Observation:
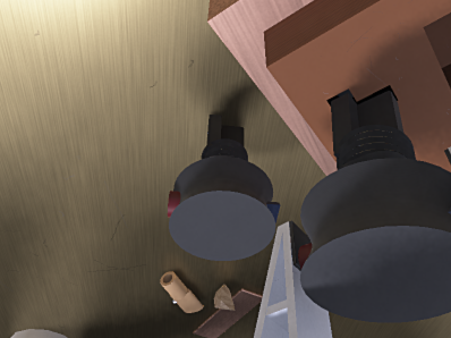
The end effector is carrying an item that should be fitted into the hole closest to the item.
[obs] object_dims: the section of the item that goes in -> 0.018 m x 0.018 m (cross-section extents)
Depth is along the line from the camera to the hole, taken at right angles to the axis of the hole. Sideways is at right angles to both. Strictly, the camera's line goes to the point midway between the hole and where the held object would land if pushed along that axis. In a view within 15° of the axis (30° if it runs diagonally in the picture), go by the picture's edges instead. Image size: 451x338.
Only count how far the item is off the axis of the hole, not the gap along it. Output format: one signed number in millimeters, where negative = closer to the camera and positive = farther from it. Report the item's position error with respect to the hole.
-2.1

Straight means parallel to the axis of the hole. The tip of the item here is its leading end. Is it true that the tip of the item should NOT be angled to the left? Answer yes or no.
no

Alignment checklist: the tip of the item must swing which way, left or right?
left

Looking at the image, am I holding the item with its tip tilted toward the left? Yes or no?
No
